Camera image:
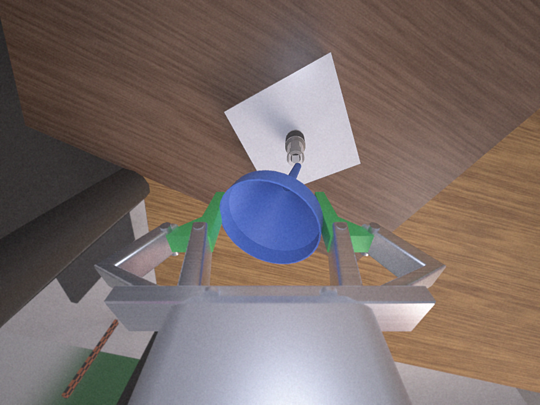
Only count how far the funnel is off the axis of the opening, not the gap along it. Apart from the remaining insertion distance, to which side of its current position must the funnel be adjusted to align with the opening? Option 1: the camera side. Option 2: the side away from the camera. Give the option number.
1

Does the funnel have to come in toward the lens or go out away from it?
in

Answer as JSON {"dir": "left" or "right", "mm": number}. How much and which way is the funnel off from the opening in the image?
{"dir": "right", "mm": 1.6}

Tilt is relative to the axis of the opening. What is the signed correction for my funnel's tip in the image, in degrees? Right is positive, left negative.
-12.5°

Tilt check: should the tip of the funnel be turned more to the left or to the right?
left
